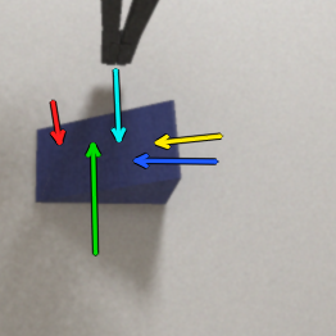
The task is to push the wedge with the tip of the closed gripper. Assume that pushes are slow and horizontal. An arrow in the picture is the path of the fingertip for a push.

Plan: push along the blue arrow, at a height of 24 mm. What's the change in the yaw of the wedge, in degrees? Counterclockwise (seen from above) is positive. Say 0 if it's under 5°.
-6
